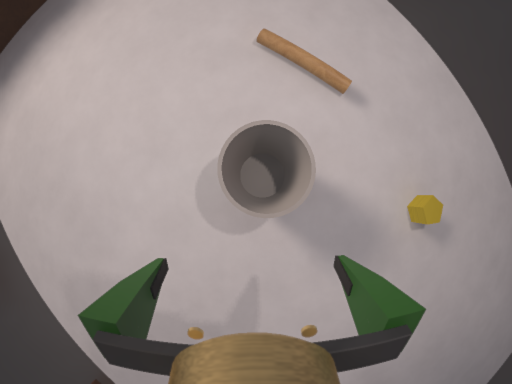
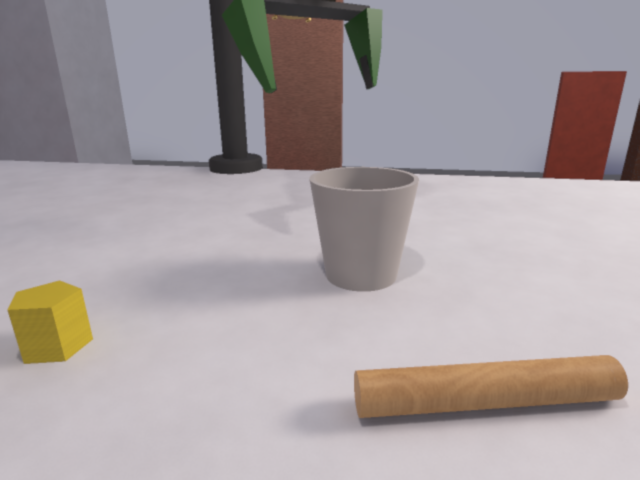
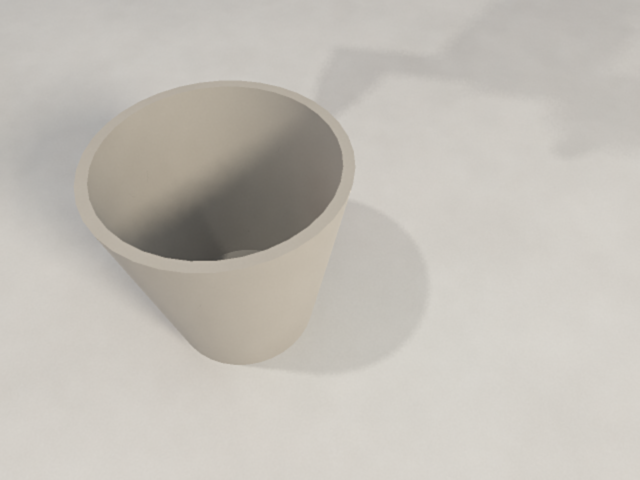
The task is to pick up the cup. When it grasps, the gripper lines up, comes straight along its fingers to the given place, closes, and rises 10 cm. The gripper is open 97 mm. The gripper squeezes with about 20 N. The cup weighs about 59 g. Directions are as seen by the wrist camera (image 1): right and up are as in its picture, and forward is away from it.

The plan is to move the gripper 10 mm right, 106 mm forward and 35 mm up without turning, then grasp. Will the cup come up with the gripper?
No.
